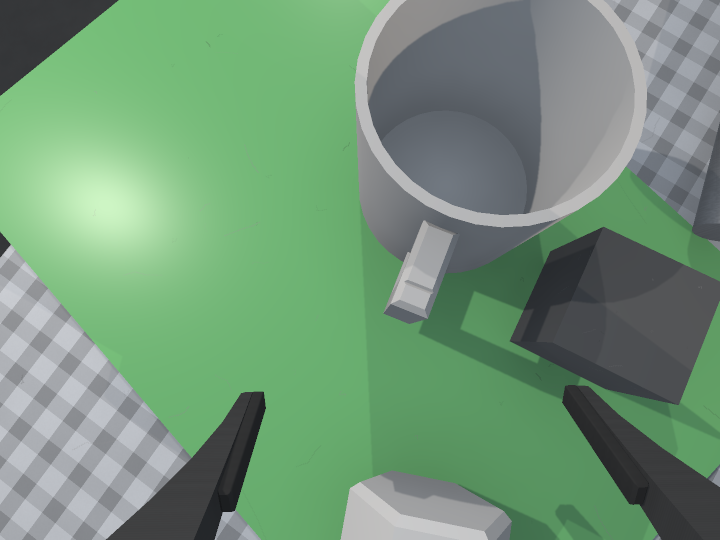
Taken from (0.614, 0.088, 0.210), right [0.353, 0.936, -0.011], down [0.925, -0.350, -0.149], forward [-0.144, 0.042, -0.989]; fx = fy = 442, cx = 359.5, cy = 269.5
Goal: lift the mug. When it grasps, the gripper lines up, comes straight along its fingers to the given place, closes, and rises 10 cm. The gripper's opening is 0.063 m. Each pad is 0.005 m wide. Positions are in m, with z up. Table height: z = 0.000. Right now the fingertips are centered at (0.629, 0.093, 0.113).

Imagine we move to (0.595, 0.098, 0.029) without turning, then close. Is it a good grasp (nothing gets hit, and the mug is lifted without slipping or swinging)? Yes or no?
Yes
